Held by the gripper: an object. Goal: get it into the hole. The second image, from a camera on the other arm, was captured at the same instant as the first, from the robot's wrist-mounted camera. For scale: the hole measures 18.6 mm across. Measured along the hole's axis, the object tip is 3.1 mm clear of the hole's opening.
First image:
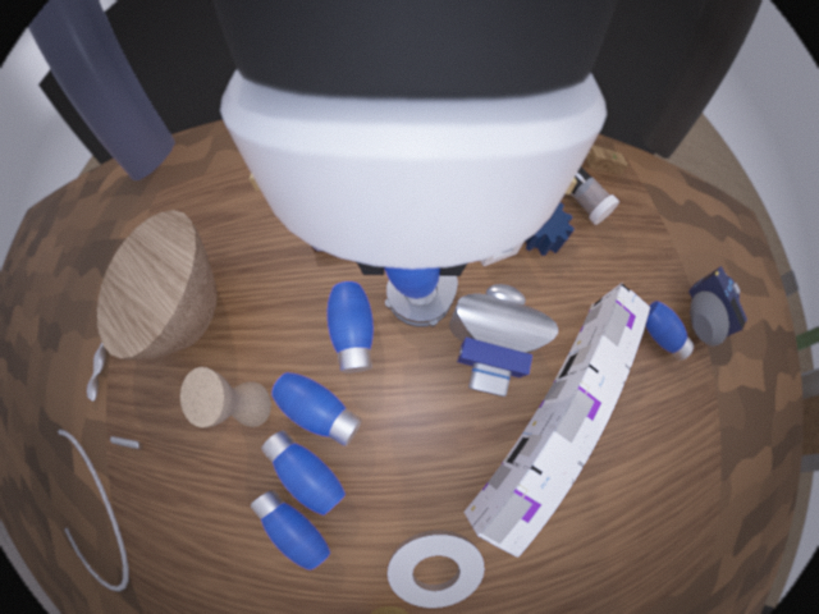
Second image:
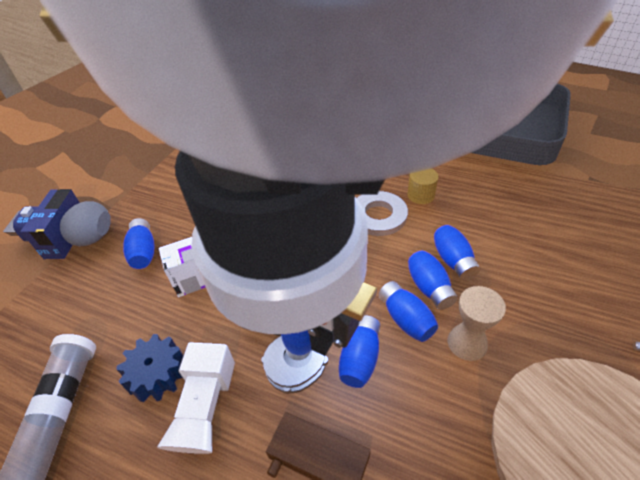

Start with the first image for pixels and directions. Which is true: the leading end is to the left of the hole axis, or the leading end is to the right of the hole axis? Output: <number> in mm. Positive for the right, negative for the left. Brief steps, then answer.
Leading end at [421, 290], hole at [419, 288]
Gap along the axis ≈ 3.1 mm
Pushed straight in, it lands at [421, 292]
Its miss has a component of 1.5 px to the right
Scale that way ≈ 1.91 px/mm
Offset = 1.5 / 1.91 = 0.8 mm
Answer: 0.8
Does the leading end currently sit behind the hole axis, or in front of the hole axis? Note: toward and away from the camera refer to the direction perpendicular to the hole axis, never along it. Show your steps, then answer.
The first image: leading end at [421, 290], hole at [419, 288]
The second image: leading end at [298, 348], hole at [297, 354]
Let g be the gap along the axis, d the offset away from the first image's camera, and s the offset to the right in the first image
s ≈ 0.8 mm
In the first image it looks -0.7 mm out along the axis: 0.41 g + 0.91 d - 0.01 s = -0.7
In the second image it looks 3.3 mm out along the axis: 0.48 g - 0.61 d + 0.63 s = 3.3
Solving: g = 3.1 mm, d = -2.2 mm
Answer: In front
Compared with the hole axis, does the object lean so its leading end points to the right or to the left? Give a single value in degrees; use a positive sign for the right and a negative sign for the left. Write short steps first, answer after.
Leading end at [421, 290]
20 mm back along its center line: [415, 272]
If it were straight, that would be at [422, 272]
The difference has a component of 7.7 px to the left
At about 2.22 px/mm, that's 7.7 / 2.22 = 3.5 mm
Its top leans asin(3.5 / 20) = 10° that way, so its leading end points to the right
Answer: 10
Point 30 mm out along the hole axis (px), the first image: [421, 260]
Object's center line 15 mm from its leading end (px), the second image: [299, 338]
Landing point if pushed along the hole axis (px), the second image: [298, 351]
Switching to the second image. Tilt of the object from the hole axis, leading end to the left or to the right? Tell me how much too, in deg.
Left, 8 degrees
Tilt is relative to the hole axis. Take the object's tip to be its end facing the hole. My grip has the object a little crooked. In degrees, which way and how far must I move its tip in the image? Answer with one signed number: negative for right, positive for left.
-8°
